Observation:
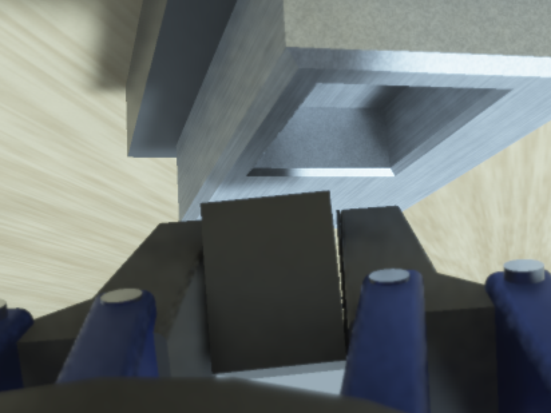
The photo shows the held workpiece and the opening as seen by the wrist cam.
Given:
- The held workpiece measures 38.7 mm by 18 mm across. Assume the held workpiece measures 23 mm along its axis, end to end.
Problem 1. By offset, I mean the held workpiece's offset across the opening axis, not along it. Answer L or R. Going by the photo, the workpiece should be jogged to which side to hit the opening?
R
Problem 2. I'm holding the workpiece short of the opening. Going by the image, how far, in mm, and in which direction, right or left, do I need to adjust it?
14.4 mm, right
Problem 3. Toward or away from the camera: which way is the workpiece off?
Away from the camera
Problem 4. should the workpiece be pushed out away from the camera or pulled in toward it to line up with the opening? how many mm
pulled in toward the camera, 6.0 mm
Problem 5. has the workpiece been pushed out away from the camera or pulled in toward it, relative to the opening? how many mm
pushed out away from the camera, 6.0 mm
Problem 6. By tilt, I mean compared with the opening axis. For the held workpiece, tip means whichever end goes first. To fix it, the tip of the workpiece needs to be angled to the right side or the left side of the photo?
It needs to be angled to the right side.
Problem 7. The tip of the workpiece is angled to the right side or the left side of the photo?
It is angled to the left side.
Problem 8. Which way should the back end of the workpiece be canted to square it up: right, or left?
It should be canted left.
